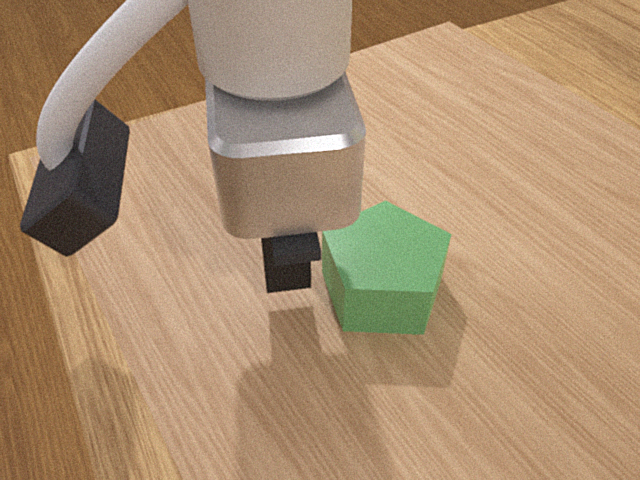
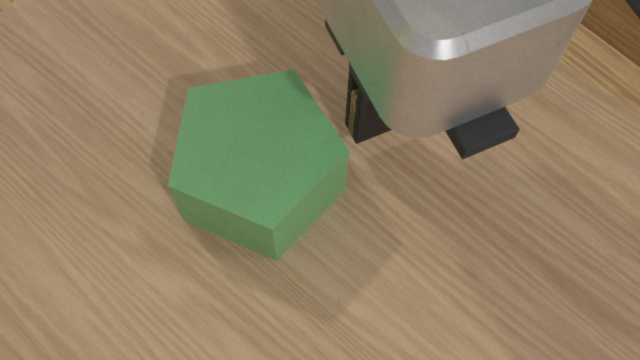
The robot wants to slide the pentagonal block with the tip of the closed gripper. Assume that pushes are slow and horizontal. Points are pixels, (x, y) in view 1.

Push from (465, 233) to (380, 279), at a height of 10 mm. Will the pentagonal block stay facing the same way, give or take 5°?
Yes

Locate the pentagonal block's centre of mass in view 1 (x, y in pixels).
(384, 269)
